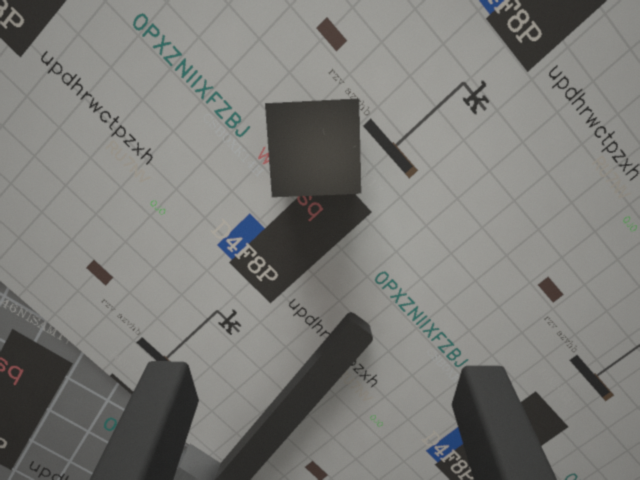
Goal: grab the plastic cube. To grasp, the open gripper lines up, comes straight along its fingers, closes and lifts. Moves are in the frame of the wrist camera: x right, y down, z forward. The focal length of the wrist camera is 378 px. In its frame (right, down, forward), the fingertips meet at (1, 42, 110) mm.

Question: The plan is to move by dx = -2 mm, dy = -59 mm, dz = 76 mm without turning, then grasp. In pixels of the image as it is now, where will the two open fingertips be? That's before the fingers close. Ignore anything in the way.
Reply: (241, 204) and (395, 205)

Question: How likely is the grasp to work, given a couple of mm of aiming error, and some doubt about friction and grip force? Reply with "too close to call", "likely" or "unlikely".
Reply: too close to call
